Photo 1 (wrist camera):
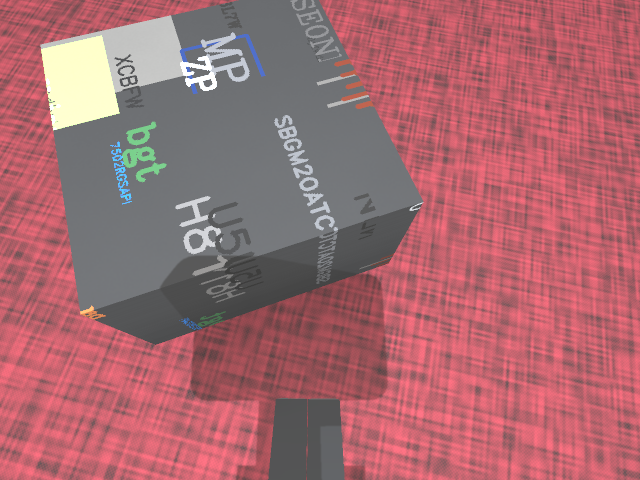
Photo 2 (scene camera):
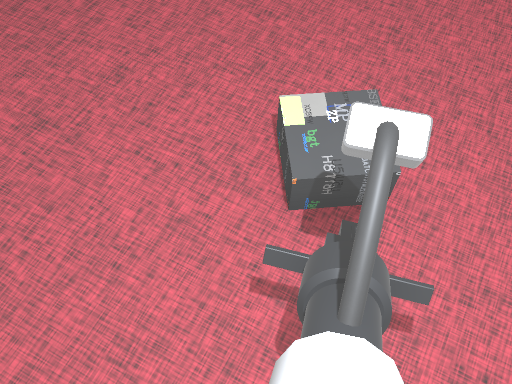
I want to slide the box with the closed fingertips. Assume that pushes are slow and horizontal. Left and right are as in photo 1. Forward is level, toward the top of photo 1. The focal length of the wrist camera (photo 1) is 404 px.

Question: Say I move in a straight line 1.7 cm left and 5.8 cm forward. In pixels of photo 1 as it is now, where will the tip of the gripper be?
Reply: (258, 230)

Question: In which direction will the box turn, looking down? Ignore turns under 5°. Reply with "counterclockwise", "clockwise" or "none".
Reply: none

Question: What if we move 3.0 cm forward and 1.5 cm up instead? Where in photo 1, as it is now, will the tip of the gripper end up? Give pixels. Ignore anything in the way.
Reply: (308, 303)

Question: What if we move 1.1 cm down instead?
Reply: (307, 418)
